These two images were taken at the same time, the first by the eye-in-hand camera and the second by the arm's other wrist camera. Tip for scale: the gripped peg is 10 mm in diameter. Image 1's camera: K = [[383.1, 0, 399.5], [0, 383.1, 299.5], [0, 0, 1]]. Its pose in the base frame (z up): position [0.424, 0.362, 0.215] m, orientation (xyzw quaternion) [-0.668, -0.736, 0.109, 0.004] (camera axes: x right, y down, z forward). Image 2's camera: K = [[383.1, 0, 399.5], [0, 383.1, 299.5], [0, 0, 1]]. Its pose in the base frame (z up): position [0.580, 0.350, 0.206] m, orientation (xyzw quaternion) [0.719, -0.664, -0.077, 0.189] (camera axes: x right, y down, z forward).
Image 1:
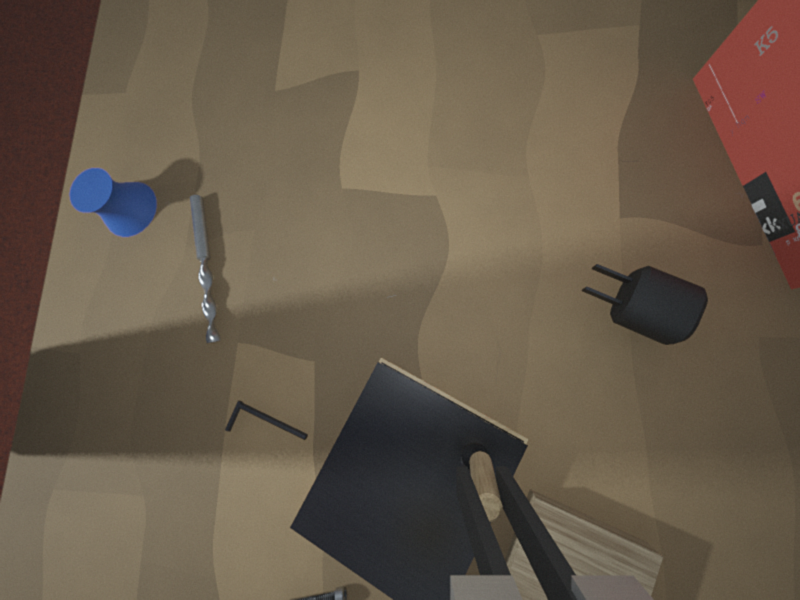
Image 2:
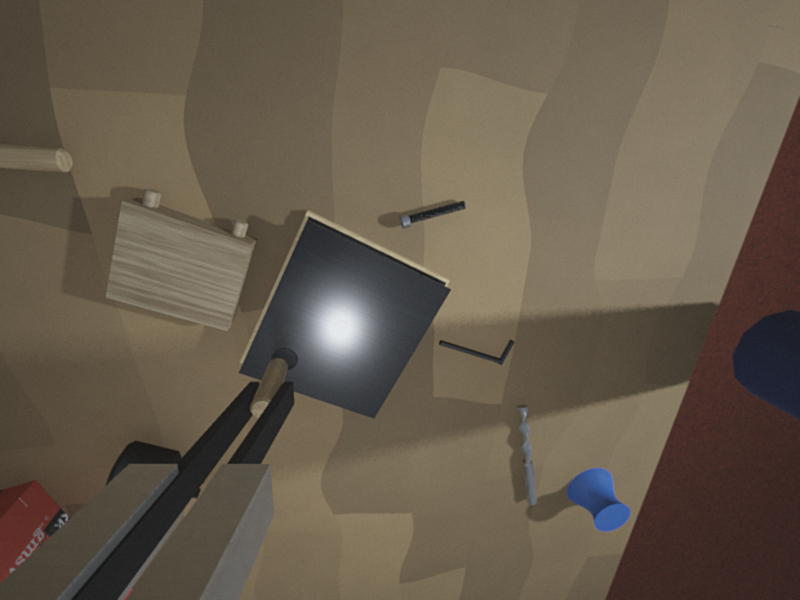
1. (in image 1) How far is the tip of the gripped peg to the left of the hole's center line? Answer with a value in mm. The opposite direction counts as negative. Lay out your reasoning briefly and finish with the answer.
Tip at (480, 461), hole at (474, 457)
Gap along the axis ≈ 6.8 mm
Pushed straight in, it lands at (479, 458)
Its miss has a component of 4.7 px right
Scale that way ≈ 2.11 px/mm
Offset = 4.7 / 2.11 = 2.2 mm
So: -2.2
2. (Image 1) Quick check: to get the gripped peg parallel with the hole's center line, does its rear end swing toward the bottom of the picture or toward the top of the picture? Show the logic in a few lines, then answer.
Tip at (480, 461)
30 mm back along its center line: (485, 491)
If it were straight, that would be at (485, 480)
The difference has a component of 10.7 px toward the bottom of the picture
At about 2.76 px/mm, that's 10.7 / 2.76 = 3.9 mm
Its rear end leans asin(3.9 / 30) = 7° that way, so its tip points toward the top of the picture
So: up
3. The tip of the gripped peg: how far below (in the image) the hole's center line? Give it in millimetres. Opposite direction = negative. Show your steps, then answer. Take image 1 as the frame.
Tip at (480, 461), hole at (474, 457)
Gap along the axis ≈ 6.8 mm
Pushed straight in, it lands at (479, 458)
Its miss has a component of 0.3 px toward the bottom of the picture
Scale that way ≈ 2.19 px/mm
Offset = 0.3 / 2.19 = 0.1 mm
So: 0.1
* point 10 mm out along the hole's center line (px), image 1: (475, 463)
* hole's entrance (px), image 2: (284, 359)
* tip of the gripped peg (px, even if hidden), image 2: (278, 366)
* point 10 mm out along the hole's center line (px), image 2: (281, 369)
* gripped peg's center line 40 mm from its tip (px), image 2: (263, 404)
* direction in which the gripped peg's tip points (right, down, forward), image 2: [-0.14, -0.25, 0.96]
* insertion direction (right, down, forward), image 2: [-0.14, -0.38, 0.92]
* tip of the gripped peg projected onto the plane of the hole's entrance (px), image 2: (280, 359)
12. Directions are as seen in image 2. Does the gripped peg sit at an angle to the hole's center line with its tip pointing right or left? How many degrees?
right, 2°
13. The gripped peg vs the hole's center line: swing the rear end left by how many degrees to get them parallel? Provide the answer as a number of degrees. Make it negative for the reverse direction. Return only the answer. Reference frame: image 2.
-2
